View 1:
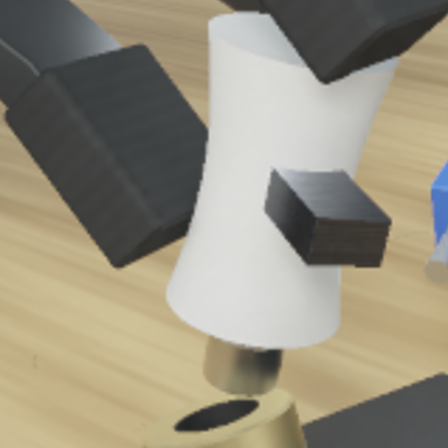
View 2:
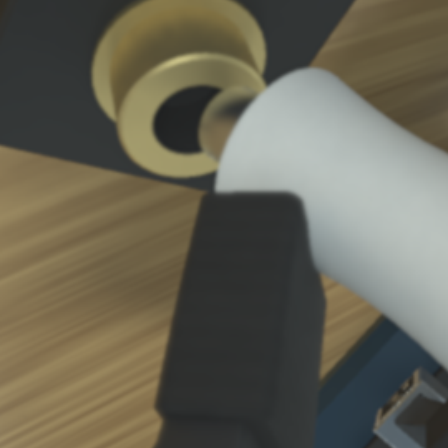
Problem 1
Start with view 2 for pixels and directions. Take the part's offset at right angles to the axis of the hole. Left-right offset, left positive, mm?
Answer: -3.3 mm
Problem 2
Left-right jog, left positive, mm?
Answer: 3.3 mm
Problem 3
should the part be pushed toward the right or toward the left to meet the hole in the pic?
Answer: toward the left
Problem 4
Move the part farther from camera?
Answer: Yes
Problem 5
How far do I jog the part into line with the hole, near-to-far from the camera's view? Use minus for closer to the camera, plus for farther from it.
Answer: +1.5 mm
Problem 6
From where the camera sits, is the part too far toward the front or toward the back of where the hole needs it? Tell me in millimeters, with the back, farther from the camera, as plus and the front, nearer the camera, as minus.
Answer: -1.5 mm
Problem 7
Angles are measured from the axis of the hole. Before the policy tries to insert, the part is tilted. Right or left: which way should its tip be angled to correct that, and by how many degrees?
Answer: Right, 29 degrees
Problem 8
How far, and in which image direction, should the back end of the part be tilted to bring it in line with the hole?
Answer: 29° to the left
